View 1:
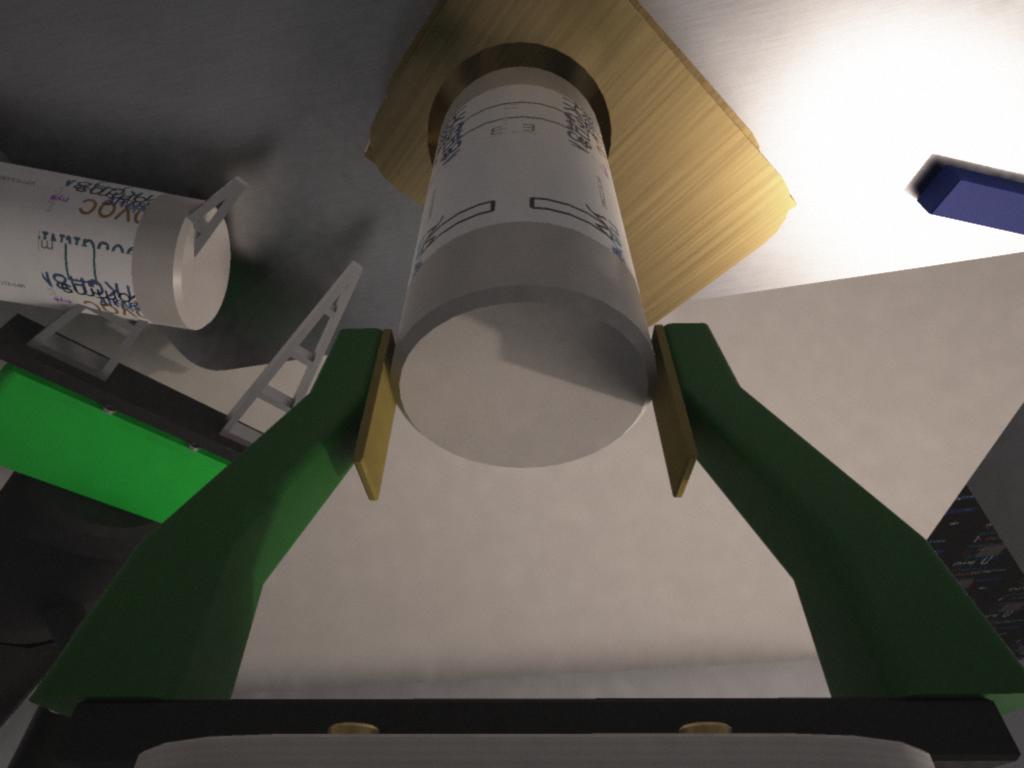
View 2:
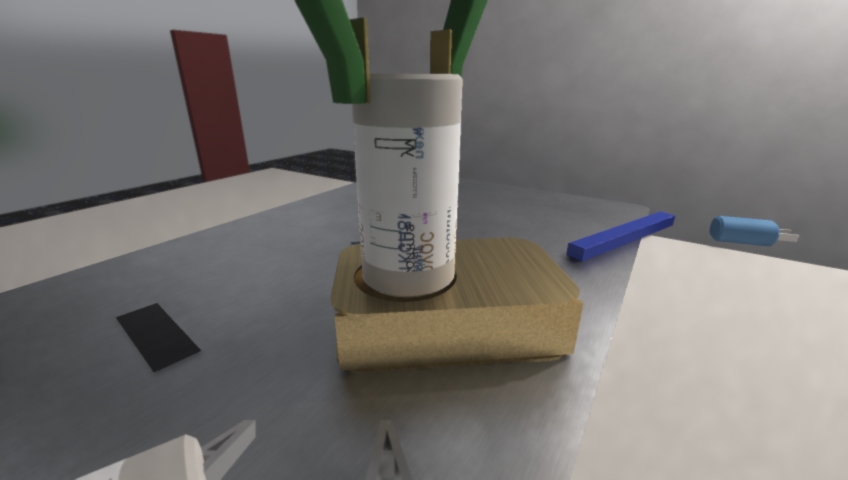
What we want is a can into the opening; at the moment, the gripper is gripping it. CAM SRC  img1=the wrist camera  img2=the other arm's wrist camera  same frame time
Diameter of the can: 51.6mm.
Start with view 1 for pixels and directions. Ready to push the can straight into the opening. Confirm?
Yes. It's lined up and straight, so slide it straight in.

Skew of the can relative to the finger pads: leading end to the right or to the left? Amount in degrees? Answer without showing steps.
0°
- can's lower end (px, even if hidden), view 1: [519, 152]
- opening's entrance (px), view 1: [519, 145]
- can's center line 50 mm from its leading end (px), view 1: [521, 239]
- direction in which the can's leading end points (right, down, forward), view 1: [0.00, -0.74, 0.68]
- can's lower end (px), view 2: [408, 275]
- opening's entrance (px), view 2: [405, 274]
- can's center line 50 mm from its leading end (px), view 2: [407, 189]
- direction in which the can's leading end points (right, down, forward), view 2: [-0.01, 0.92, 0.39]
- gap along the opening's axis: 0 mm
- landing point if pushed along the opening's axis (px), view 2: [408, 275]
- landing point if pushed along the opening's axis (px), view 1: [519, 152]

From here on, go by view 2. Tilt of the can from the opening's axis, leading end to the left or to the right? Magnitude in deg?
0°

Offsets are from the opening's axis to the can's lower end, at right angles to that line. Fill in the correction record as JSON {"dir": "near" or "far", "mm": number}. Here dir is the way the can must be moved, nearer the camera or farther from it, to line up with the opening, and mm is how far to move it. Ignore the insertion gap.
{"dir": "far", "mm": 1}

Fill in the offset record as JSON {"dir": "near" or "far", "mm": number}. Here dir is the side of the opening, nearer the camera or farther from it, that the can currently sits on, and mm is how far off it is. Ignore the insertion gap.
{"dir": "near", "mm": 1}
